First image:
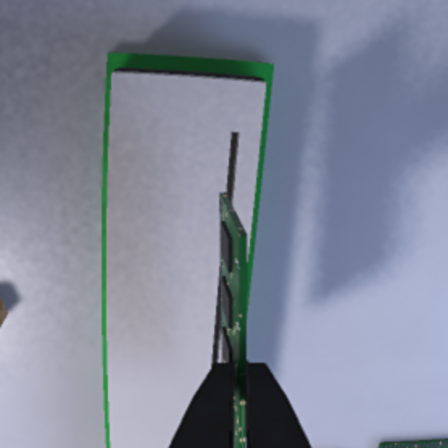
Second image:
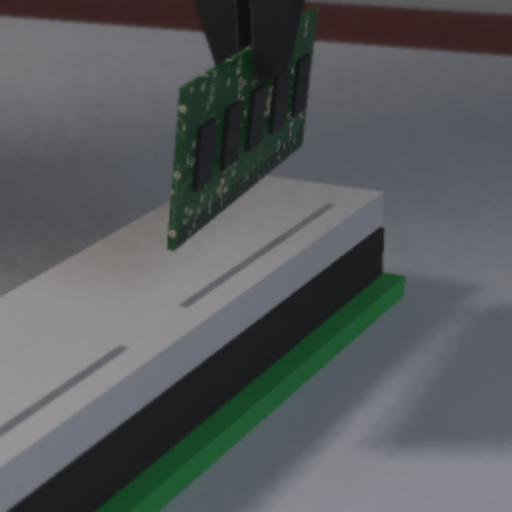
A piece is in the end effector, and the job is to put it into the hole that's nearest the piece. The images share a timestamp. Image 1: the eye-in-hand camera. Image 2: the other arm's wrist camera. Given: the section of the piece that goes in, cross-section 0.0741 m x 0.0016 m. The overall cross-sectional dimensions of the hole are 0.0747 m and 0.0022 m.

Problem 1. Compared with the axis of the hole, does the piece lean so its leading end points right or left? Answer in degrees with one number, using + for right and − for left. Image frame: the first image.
-5
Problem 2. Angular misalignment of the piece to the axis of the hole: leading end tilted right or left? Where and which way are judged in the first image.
left
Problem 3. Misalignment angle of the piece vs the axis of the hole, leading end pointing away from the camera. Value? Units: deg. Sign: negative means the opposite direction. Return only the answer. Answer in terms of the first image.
-1
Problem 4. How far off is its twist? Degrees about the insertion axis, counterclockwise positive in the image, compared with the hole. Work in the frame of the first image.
+5
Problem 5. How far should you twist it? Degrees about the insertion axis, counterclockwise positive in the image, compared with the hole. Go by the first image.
-5
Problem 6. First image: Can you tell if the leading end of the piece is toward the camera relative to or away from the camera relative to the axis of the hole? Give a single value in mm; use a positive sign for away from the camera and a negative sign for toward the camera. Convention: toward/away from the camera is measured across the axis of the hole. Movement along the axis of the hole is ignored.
12.0
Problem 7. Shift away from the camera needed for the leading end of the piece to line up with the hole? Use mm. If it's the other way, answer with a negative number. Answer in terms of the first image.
-12.0
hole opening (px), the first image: (223, 260)
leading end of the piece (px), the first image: (223, 324)
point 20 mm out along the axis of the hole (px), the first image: (227, 289)
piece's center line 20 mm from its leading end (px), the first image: (235, 364)
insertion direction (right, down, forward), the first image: [-0.08, -0.38, 0.92]
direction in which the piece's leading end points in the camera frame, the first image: [-0.16, -0.39, 0.91]
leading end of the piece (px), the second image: (240, 193)
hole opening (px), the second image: (263, 250)
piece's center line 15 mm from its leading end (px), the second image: (247, 122)
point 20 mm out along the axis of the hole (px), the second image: (265, 160)
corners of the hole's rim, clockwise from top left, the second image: (180, 303), (326, 204), (335, 205), (190, 305)
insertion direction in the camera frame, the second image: [0.04, 0.94, 0.33]
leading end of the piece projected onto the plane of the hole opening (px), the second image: (239, 267)
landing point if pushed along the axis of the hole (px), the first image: (220, 298)
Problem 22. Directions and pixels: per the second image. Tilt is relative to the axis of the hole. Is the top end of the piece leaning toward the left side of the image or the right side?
Right side
